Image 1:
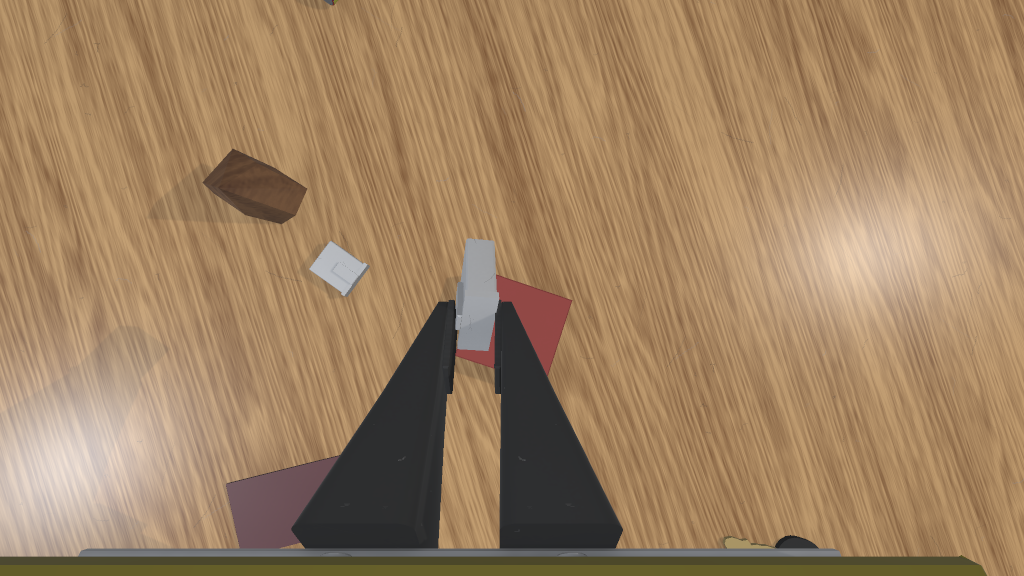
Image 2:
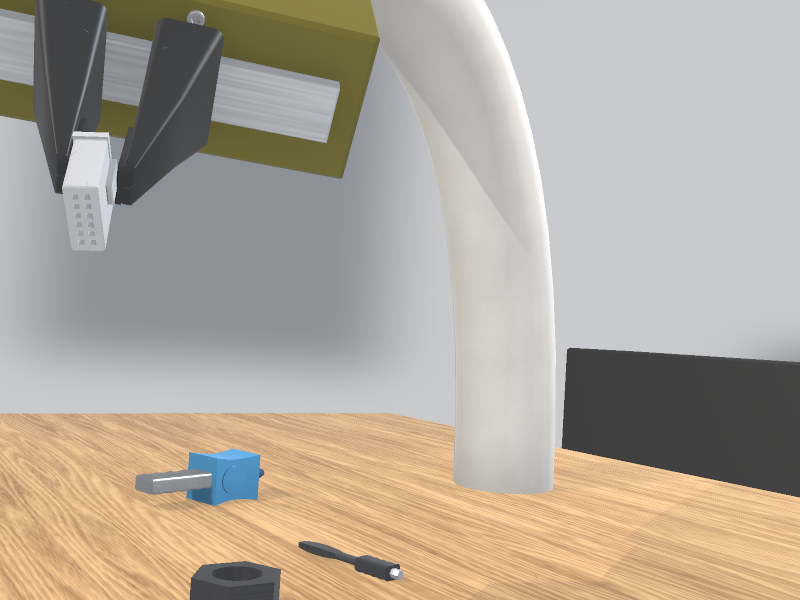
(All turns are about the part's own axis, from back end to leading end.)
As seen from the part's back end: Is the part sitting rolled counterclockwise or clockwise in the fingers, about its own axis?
clockwise
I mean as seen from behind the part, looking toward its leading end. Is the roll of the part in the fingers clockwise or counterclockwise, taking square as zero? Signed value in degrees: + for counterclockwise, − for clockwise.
-9
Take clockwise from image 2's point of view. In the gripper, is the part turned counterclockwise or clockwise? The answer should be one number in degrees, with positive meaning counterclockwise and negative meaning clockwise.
9
